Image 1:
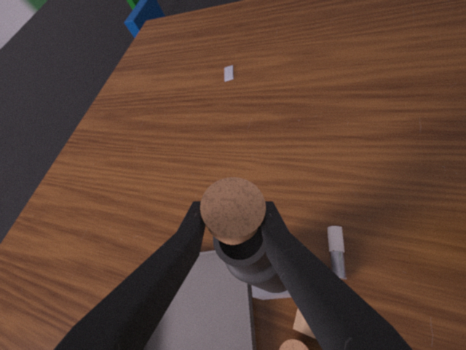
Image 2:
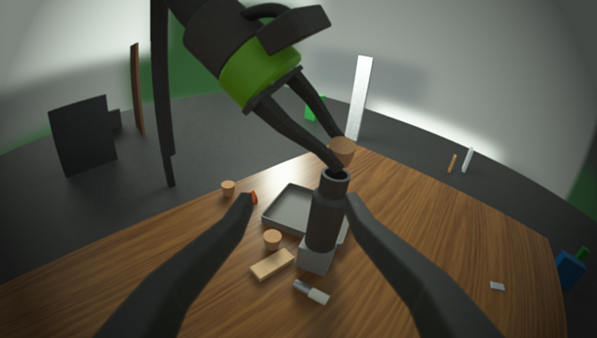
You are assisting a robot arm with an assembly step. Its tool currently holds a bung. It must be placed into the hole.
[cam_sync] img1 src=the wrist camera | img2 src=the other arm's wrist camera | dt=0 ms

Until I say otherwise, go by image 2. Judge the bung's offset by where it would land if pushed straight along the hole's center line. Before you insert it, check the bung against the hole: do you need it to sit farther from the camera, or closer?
Farther

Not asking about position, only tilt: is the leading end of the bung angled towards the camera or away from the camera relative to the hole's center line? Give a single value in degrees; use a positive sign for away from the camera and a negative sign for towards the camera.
18.0

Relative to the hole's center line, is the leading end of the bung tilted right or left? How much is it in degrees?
2.9° right

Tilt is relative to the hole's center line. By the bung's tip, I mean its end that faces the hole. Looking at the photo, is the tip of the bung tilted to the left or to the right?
To the right.
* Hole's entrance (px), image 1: (240,235)
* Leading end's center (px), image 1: (232,223)
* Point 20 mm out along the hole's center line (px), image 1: (228,224)
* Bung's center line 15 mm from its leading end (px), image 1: (232,212)
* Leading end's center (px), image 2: (340,161)
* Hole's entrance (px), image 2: (336,173)
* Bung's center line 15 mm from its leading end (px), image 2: (341,150)
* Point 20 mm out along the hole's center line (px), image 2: (339,157)
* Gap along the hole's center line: 16 mm
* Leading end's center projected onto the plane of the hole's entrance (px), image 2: (337,174)
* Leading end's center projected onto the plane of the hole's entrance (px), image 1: (241,232)
